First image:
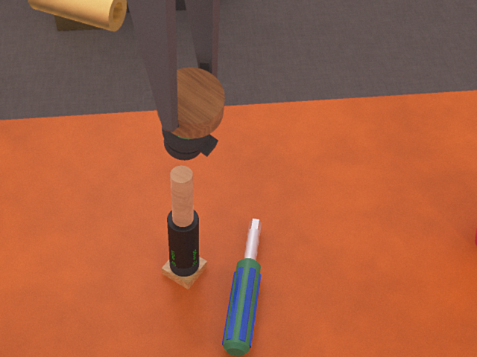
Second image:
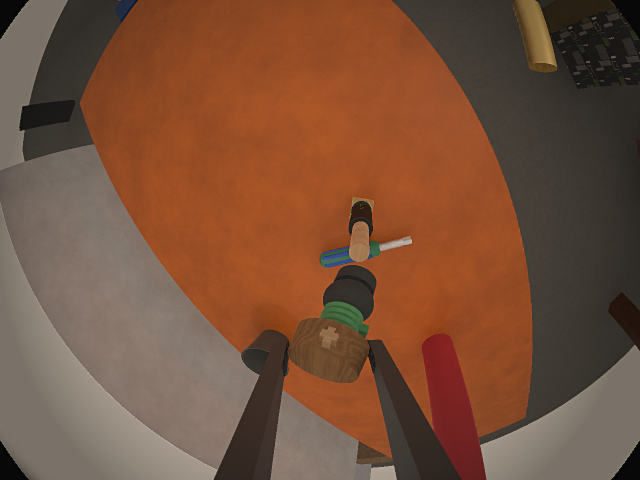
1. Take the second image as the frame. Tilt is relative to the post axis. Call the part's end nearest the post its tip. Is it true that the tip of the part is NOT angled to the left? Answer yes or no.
yes
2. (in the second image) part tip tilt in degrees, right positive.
12
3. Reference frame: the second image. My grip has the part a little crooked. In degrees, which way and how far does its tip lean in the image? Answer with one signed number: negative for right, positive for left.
-12°
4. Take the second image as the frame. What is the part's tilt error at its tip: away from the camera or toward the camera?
The tip is off by 14° toward the camera.
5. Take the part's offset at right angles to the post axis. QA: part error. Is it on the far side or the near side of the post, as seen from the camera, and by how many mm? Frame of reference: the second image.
Far side, 2.3 mm
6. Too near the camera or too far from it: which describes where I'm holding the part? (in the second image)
Too far from it.
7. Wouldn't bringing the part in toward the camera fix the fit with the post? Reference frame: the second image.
Yes
